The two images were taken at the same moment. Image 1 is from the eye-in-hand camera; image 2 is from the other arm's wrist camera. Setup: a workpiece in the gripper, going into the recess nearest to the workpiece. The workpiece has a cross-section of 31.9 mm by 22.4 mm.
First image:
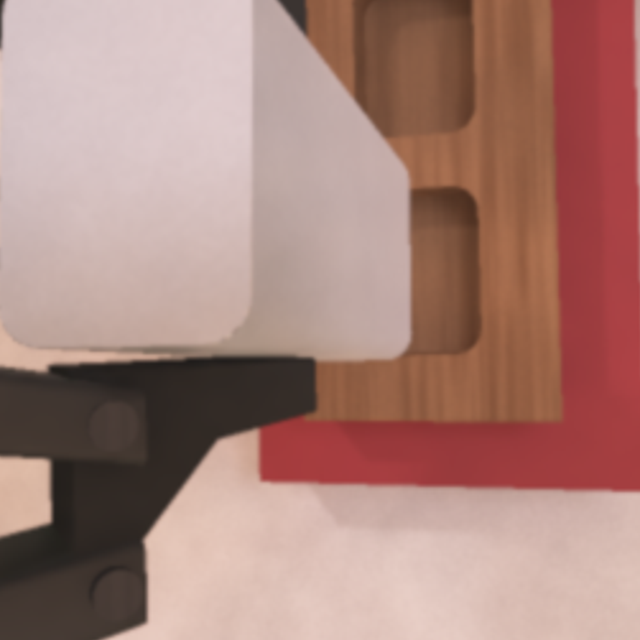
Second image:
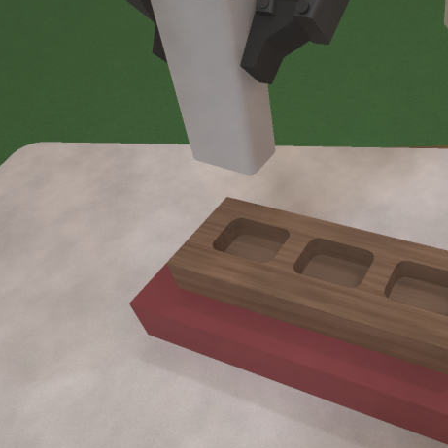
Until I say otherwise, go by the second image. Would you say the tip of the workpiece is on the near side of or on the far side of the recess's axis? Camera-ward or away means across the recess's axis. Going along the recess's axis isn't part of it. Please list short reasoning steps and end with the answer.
Tip at (234, 153), recess at (251, 239)
Gap along the axis ≈ 48.8 mm
Pushed straight in, it lands at (256, 233)
Its miss has a component of 4.7 px to the far side
Scale that way ≈ 1.3 px/mm
Offset = 4.7 / 1.3 = 3.6 mm
=> far side
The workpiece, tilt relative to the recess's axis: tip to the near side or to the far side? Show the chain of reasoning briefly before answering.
Tip at (234, 153)
50 mm back along its center line: (212, 41)
If it were straight, that would be at (204, 40)
The difference has a component of 2.2 px to the near side
At about 1.05 px/mm, that's 2.2 / 1.05 = 2.1 mm
Its rear end leans asin(2.1 / 50) = 2° that way, so its tip points to the far side
=> far side
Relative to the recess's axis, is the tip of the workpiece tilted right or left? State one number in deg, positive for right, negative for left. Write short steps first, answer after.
Tip at (234, 153)
50 mm back along its center line: (212, 41)
If it were straight, that would be at (204, 40)
The difference has a component of 8.0 px right
At about 2.75 px/mm, that's 8.0 / 2.75 = 2.9 mm
Its rear end leans asin(2.9 / 50) = 3° that way, so its tip points left
=> -3
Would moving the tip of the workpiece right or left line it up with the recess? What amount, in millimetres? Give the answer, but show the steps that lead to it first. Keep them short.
Tip at (234, 153), recess at (251, 239)
Gap along the axis ≈ 48.8 mm
Pushed straight in, it lands at (256, 233)
Its miss has a component of 6.5 px right
Scale that way ≈ 1.98 px/mm
Offset = 6.5 / 1.98 = 3.3 mm
=> left, 3.3 mm
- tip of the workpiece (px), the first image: (340, 259)
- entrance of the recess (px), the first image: (418, 271)
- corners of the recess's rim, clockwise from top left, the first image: (357, 192), (477, 184), (482, 354), (361, 355)
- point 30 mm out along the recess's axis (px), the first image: (392, 264)
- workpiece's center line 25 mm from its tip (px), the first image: (292, 235)
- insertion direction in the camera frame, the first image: [0.26, -0.01, 0.97]
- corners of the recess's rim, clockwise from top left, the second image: (235, 216), (293, 231), (268, 265), (208, 247)
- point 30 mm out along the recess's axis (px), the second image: (238, 193)
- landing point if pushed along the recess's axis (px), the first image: (395, 272)
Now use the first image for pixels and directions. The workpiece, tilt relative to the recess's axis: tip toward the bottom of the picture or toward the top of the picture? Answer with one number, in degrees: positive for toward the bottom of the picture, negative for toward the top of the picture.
4
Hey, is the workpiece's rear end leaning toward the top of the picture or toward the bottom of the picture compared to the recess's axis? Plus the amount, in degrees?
up, 4 degrees
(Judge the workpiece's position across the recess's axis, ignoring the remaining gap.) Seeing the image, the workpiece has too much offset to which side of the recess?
The left
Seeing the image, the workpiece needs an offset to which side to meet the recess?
The right
